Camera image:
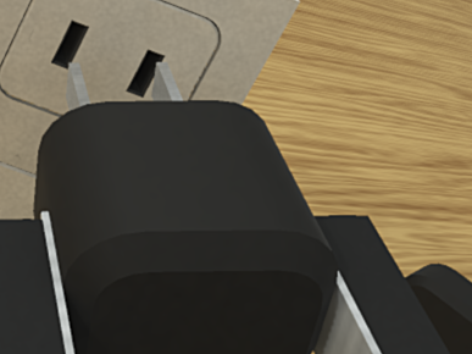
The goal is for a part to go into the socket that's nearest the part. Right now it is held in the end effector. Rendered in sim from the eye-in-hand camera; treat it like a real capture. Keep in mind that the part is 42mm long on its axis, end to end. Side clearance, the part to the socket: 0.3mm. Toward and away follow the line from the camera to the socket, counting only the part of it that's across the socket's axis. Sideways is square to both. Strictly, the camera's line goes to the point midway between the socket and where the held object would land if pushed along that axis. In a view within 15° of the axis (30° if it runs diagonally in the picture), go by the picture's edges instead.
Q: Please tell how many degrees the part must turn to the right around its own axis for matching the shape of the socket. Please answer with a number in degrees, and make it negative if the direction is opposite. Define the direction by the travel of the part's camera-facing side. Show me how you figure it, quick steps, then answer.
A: Across its tip, its midline runs from (66, 78) to (163, 77)
Matched to the socket, that would run from (71, 64) to (157, 91)
So it's rolled about 22° to the left
Final answer: 22
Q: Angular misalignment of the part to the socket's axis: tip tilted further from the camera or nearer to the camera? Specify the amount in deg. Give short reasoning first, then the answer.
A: Tip at (115, 78)
30 mm back along its center line: (169, 245)
If it were straight, that would be at (165, 202)
The difference has a component of 46.1 px further from the camera
At about 7.46 px/mm, that's 46.1 / 7.46 = 6.2 mm
Its back end leans asin(6.2 / 30) = 12° that way, so its tip points nearer to the camera
Final answer: 12° nearer
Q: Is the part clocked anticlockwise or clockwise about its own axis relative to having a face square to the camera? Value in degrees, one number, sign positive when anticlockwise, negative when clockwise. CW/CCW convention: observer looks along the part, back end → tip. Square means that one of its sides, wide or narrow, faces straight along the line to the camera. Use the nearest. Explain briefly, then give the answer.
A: Across its tip, its midline runs from (66, 78) to (163, 77)
Square to the camera, that would run from (68, 91) to (162, 64)
So it's rolled about 20° clockwise
Final answer: -20
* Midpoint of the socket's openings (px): (107, 59)
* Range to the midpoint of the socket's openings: 13.9 cm
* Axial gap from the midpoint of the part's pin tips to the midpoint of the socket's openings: 6.2 mm
